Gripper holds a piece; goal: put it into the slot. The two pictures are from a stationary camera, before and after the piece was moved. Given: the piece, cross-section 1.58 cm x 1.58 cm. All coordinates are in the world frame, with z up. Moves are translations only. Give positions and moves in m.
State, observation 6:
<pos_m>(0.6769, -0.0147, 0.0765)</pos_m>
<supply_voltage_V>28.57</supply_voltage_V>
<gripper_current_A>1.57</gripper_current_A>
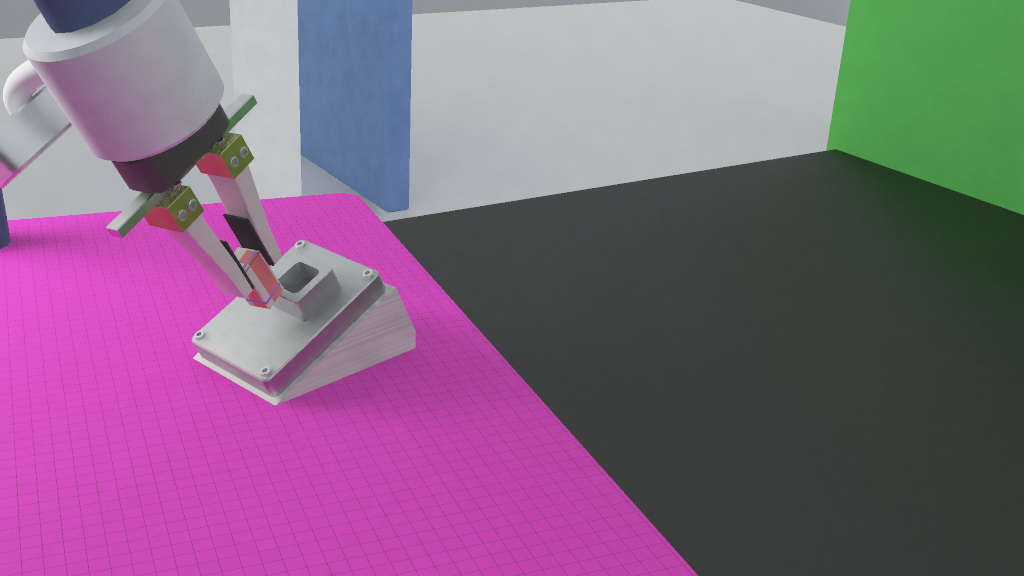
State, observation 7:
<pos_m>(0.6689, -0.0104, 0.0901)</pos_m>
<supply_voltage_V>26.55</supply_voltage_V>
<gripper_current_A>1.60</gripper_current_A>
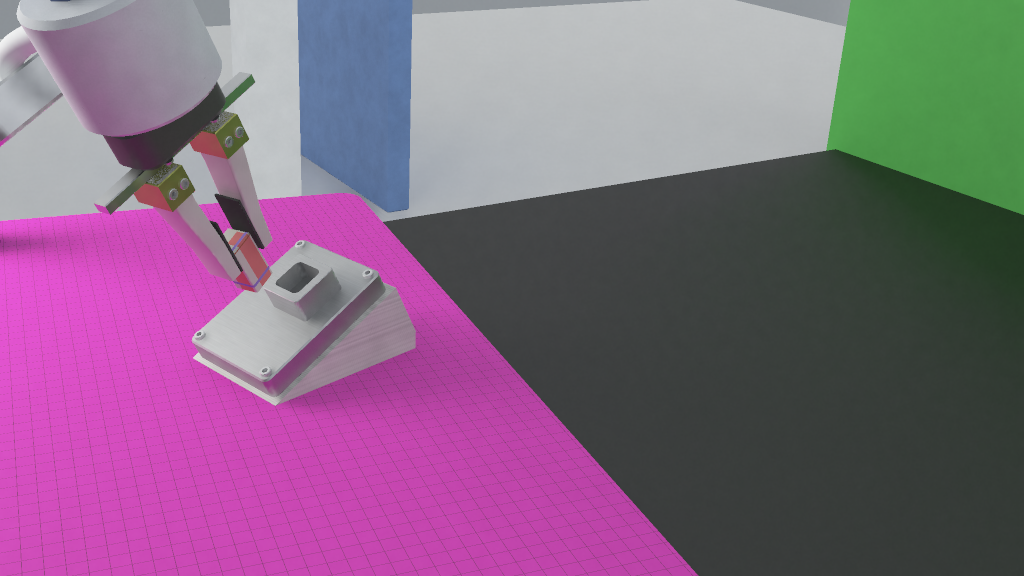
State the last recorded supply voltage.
26.55 V
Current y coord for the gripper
-0.0104 m
